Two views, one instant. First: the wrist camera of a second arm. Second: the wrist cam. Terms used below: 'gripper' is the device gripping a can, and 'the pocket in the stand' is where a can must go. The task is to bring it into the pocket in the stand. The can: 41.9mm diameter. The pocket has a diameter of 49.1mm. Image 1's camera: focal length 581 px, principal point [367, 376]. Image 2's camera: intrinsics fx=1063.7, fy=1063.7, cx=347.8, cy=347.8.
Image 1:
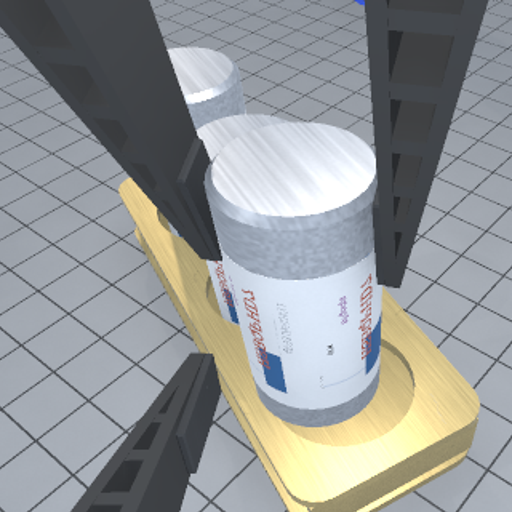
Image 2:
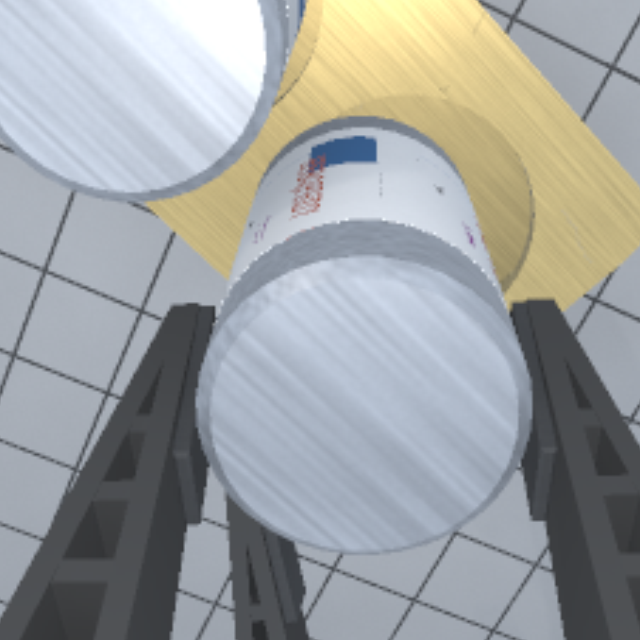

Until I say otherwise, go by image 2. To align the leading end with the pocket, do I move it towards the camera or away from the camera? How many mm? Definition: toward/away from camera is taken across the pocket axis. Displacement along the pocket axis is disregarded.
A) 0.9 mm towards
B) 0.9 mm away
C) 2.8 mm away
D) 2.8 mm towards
B
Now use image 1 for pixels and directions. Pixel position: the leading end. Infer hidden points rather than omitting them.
[318, 378]
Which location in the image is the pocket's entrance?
[342, 383]
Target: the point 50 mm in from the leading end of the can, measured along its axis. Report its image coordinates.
[305, 267]
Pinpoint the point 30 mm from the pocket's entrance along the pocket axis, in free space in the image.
[339, 323]
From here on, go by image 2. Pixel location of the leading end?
[361, 222]
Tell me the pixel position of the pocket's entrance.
[406, 223]
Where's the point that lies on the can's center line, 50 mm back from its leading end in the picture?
[362, 324]
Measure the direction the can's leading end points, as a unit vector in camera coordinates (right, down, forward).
[0.01, -0.41, 0.91]
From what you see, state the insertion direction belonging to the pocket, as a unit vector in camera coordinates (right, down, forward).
[0.01, -0.41, 0.91]
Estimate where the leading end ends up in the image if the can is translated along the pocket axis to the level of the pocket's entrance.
[361, 222]
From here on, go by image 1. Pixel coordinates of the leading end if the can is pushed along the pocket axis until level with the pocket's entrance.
[318, 378]
